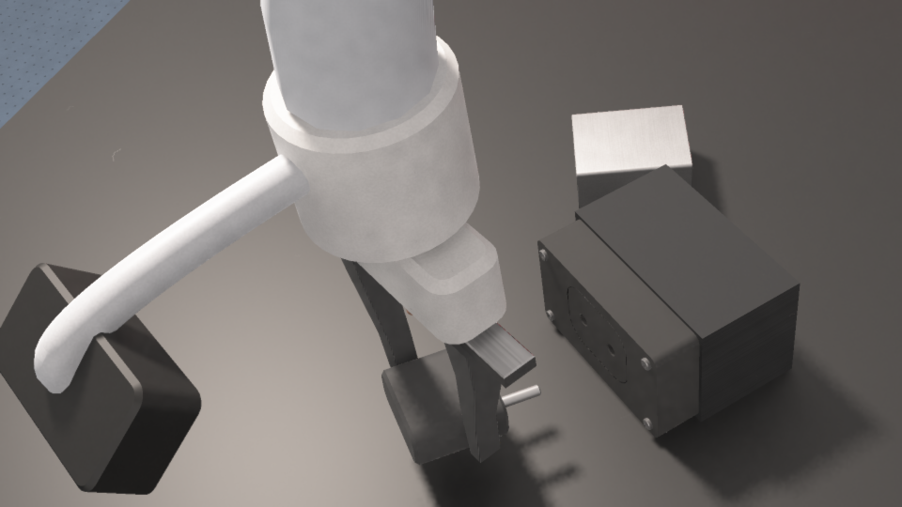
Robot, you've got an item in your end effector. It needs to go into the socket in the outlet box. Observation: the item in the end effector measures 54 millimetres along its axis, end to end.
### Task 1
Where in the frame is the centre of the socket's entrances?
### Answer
[596, 334]
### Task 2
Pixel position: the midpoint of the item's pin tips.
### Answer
[529, 372]
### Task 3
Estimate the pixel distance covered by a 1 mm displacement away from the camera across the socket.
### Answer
0.8
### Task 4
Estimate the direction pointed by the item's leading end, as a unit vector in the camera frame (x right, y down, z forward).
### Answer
[0.93, -0.30, 0.19]
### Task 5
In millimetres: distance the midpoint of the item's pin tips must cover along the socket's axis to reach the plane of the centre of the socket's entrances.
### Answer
31.5 mm
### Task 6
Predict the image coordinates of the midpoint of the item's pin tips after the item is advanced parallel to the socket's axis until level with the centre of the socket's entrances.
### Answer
[596, 334]
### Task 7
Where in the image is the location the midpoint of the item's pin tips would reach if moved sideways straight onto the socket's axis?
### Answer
[529, 371]
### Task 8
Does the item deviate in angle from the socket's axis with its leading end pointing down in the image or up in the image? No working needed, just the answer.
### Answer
down
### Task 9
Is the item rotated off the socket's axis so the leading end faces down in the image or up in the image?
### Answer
down
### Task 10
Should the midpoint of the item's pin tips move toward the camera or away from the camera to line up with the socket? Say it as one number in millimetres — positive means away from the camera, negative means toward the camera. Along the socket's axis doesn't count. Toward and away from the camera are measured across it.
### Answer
0.0
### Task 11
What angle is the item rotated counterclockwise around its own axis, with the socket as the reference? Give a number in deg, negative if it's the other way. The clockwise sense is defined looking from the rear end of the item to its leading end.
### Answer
0
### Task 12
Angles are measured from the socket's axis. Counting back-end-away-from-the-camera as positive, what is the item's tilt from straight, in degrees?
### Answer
4 degrees
